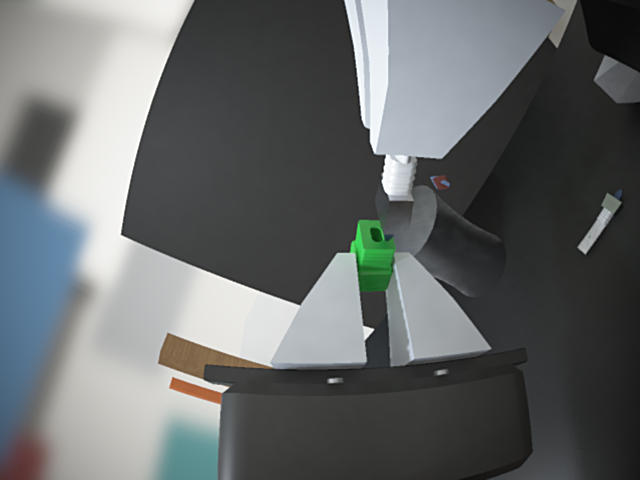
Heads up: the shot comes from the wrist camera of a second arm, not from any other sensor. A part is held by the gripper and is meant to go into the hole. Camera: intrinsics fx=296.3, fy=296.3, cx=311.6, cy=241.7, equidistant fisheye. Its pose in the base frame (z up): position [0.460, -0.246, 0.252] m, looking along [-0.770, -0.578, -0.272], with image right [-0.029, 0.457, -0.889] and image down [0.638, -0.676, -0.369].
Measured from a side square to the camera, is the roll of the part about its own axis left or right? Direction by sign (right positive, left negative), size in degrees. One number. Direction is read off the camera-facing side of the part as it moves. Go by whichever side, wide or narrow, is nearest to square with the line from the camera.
18
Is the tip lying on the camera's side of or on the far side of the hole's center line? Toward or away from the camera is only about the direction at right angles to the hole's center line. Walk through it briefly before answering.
Tip at (386, 238), hole at (376, 234)
Gap along the axis ≈ 0.2 mm
Pushed straight in, it lands at (386, 238)
Its miss has a component of 2.0 px towards the camera
Scale that way ≈ 1.84 px/mm
Offset = 2.0 / 1.84 = 1.1 mm
Answer: camera's side
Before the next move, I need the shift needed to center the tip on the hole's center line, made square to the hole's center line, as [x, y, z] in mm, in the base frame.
[-2.2, -1.4, 3.2]
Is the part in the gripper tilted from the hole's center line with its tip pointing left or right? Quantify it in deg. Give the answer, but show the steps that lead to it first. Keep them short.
Tip at (386, 238)
30 mm back along its center line: (400, 167)
If it were straight, that would be at (402, 167)
The difference has a component of 2.4 px left
At about 3.29 px/mm, that's 2.4 / 3.29 = 0.7 mm
Its back end leans asin(0.7 / 30) = 1° that way, so its tip points right
Answer: right, 1°
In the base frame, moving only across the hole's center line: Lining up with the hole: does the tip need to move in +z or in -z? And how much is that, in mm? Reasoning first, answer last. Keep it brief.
Move right ≈ -3.9 mm, along [0.29, 0.41, -0.87]
Move away from the camera ≈ 1.1 mm, along [-0.95, 0.21, -0.21]
z: -3.9 × -0.87 + 1.1 × -0.21 = 3.2 mm
Answer: +z, 3.2 mm
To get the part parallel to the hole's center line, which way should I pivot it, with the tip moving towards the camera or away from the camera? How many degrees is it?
towards, 1°
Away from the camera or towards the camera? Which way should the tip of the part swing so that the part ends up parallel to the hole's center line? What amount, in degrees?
towards, 1°
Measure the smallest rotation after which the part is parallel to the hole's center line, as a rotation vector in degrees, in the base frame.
[-1, 0, 0]
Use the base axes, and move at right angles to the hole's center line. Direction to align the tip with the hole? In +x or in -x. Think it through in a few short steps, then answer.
Move right ≈ -3.9 mm, along [0.29, 0.41, -0.87]
Move away from the camera ≈ 1.1 mm, along [-0.95, 0.21, -0.21]
x: -3.9 × 0.29 + 1.1 × -0.95 = -2.2 mm
Answer: -x
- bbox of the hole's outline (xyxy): [370, 227, 383, 241]
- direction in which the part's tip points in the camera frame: [0.03, 0.70, 0.71]
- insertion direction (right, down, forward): [0.00, 0.70, 0.71]
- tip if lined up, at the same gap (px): (376, 233)
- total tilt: 1°
